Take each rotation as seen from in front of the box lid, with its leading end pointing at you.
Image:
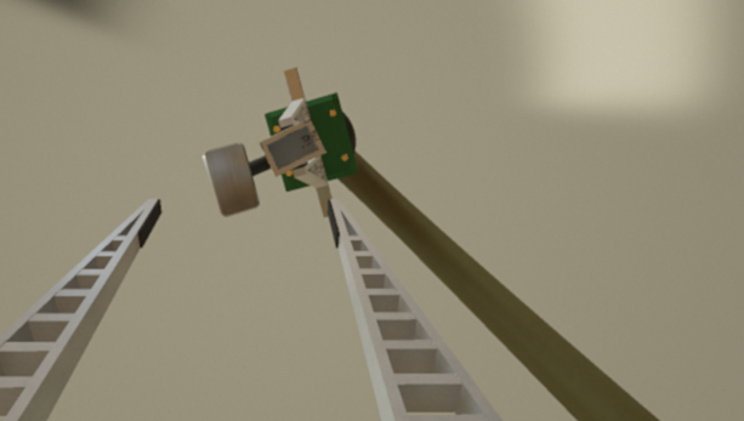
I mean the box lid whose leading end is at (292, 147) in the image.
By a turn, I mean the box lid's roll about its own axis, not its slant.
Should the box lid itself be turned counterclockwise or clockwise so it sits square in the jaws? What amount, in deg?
clockwise, 11°
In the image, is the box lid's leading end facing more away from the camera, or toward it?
toward
